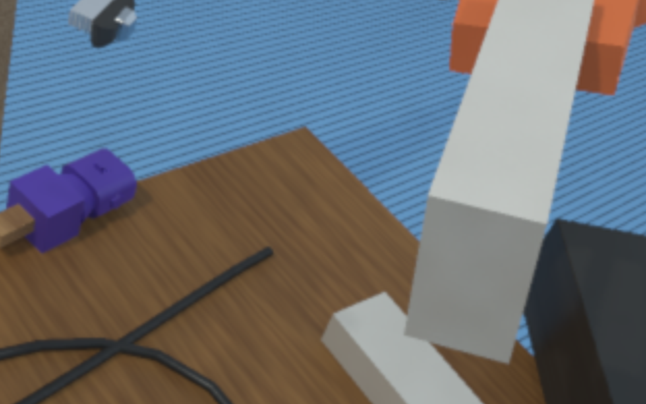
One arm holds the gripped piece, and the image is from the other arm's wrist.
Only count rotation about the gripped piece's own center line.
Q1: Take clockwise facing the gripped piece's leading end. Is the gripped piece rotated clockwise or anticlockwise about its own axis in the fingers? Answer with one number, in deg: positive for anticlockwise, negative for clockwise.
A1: -4.5

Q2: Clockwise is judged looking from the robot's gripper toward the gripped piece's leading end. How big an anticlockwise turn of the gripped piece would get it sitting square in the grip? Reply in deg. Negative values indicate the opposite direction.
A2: -4.5

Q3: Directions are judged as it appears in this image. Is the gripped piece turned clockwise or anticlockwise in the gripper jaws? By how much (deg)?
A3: 4.5° clockwise
